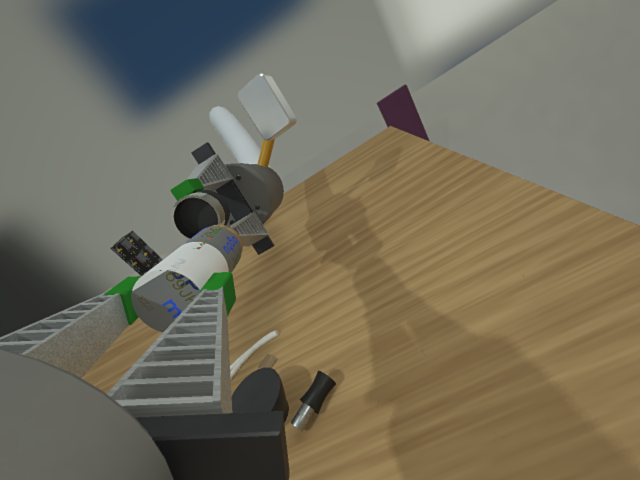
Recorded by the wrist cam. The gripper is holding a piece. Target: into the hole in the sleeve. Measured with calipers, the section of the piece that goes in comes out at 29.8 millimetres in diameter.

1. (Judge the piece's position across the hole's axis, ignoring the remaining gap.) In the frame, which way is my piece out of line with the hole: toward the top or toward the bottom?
bottom

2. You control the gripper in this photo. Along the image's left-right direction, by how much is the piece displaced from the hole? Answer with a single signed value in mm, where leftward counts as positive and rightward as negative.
-16 mm

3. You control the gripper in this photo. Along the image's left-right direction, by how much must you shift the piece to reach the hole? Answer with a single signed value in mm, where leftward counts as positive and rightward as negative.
+16 mm

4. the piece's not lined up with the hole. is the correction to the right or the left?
to the left
